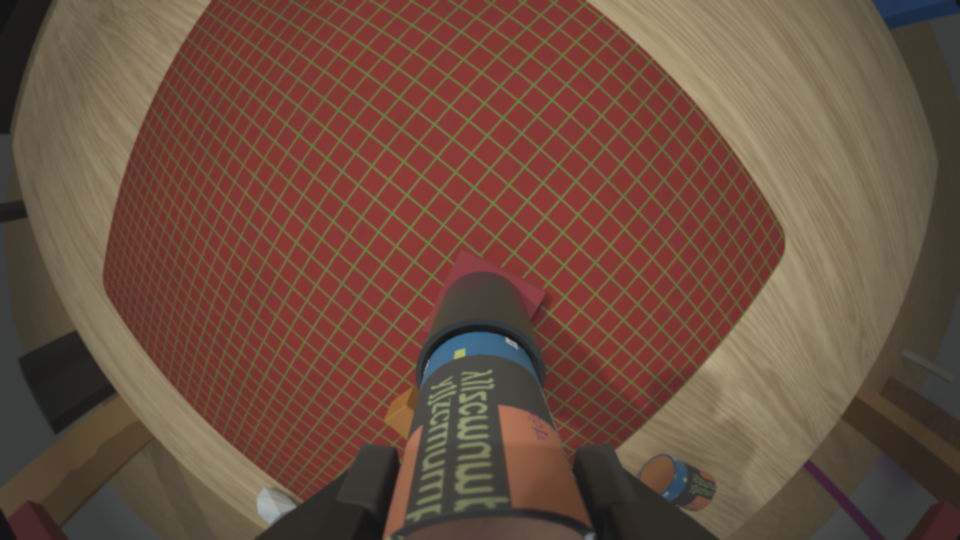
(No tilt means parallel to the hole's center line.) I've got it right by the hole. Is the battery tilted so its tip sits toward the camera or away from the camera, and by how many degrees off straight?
Tip away from the camera, 1.8°
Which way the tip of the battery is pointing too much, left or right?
It points too much to the left.
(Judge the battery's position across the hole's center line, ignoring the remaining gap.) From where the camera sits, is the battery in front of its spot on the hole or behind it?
in front
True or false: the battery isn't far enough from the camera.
True
